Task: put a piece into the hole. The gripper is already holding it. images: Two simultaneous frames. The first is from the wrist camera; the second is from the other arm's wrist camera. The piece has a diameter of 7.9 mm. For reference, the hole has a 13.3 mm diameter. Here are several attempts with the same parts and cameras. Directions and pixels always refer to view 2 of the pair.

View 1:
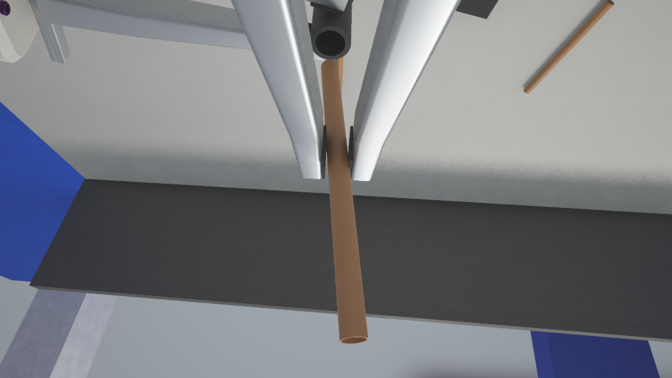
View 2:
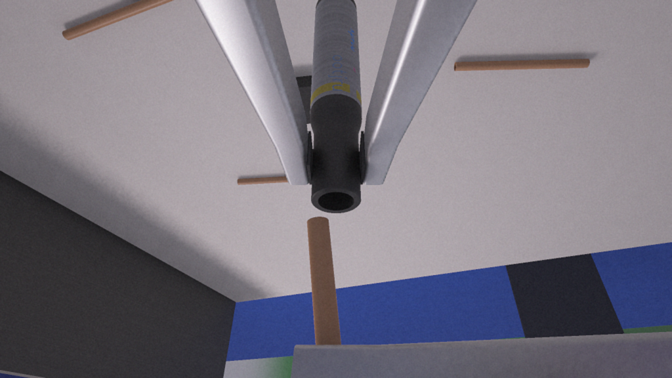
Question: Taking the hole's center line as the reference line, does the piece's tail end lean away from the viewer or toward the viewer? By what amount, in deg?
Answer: Away, 3.9°
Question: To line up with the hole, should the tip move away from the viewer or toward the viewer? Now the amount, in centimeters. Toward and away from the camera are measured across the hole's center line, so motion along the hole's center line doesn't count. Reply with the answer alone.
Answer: Toward, 0.24 cm
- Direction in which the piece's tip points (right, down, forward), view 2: [-0.10, -0.88, 0.47]

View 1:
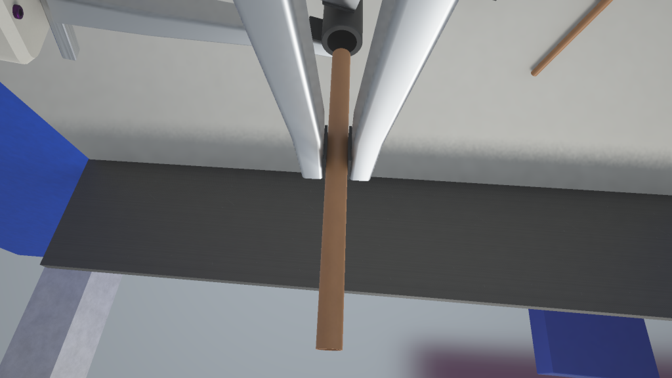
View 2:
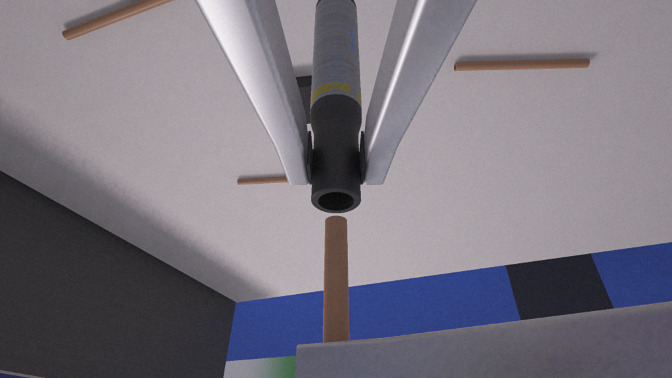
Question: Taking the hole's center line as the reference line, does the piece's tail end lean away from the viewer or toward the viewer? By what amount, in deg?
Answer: 0.0°
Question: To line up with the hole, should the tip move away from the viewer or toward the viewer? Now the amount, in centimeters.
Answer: 0.00 cm
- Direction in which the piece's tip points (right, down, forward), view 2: [0.00, -0.85, 0.53]
